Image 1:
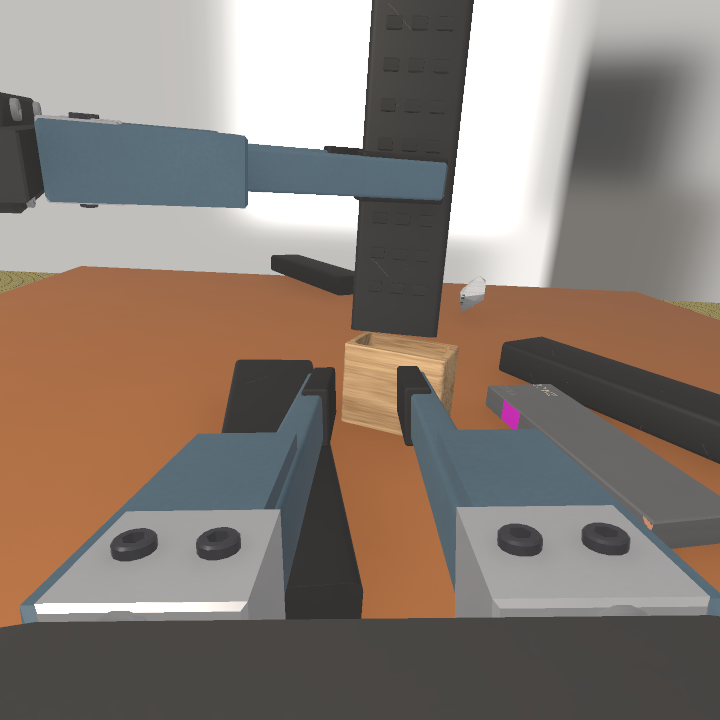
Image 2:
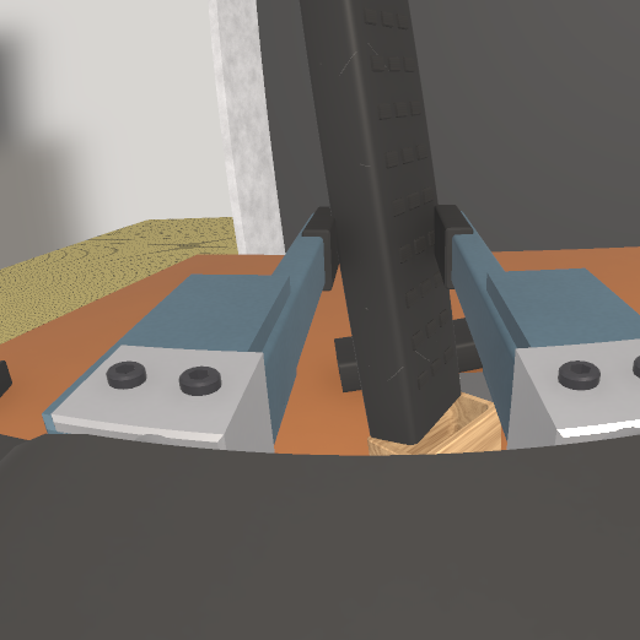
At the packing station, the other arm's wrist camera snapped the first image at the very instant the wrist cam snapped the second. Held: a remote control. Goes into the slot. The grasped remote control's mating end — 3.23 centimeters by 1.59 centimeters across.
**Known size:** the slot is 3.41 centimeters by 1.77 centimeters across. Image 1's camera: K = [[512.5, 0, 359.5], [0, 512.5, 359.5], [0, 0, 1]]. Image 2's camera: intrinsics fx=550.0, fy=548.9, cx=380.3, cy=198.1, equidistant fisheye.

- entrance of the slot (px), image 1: [402, 344]
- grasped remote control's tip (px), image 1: [394, 329]
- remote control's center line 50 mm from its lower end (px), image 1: [406, 193]
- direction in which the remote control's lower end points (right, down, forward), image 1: [-0.07, 0.96, 0.27]
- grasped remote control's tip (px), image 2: [417, 413]
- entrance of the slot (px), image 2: [436, 422]
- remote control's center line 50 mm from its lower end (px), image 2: [394, 256]
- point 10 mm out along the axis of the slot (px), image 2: [434, 394]
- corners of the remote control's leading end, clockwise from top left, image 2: [366, 436], [420, 386], [463, 391], [415, 446]
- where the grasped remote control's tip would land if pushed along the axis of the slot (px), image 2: [419, 425]
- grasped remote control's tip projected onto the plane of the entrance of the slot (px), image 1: [393, 340]
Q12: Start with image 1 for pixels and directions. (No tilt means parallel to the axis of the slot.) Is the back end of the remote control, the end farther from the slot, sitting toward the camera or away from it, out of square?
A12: Away from it
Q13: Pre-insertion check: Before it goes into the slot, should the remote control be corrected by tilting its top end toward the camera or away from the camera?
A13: Its top end should be tilted 3° toward the camera.
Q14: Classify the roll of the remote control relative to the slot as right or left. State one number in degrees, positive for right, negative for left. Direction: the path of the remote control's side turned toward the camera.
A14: 15
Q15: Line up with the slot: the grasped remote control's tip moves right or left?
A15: right
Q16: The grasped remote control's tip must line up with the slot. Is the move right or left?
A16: right
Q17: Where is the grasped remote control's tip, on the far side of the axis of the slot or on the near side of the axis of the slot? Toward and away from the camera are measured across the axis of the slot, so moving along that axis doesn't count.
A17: far side
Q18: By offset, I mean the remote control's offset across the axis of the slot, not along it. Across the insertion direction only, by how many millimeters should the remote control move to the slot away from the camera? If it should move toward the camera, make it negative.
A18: -4.2 mm
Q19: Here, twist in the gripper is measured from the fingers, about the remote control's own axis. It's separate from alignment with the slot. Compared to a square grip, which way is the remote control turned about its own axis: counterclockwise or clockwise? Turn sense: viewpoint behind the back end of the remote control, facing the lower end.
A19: clockwise
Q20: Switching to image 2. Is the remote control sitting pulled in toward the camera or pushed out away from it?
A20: Pulled in toward the camera, 1.3 mm.
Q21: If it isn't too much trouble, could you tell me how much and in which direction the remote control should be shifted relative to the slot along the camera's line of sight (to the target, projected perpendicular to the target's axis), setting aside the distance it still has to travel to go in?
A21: 1.3 mm away from the camera
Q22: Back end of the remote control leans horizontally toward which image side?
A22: Left
